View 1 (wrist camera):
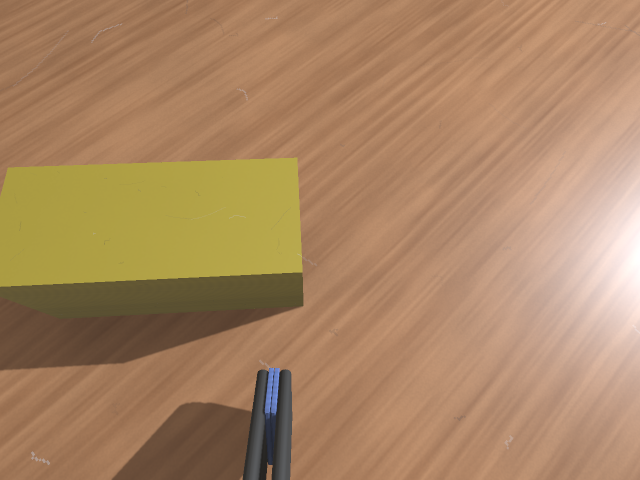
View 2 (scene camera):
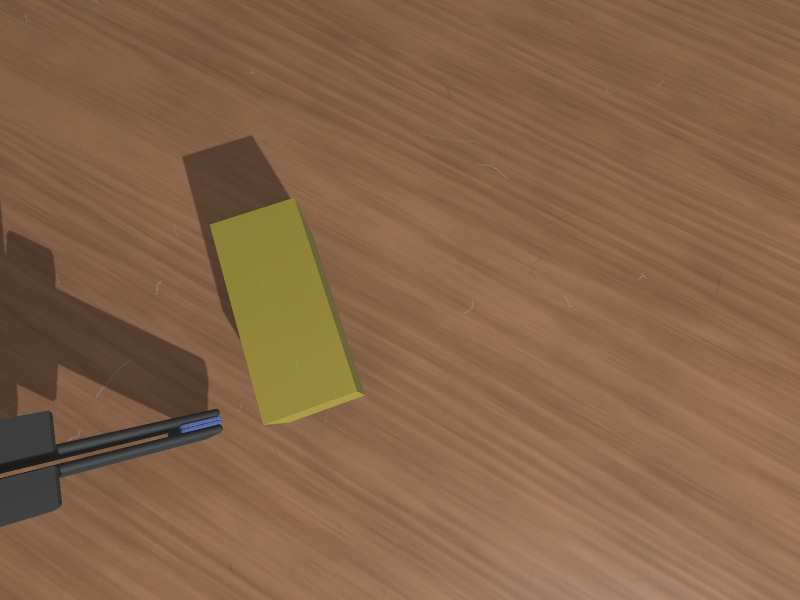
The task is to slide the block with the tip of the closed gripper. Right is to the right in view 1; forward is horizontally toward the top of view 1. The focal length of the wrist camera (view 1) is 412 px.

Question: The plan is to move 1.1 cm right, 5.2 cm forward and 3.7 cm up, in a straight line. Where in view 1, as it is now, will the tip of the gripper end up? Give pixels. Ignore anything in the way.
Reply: (312, 196)

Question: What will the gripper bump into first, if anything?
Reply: The block
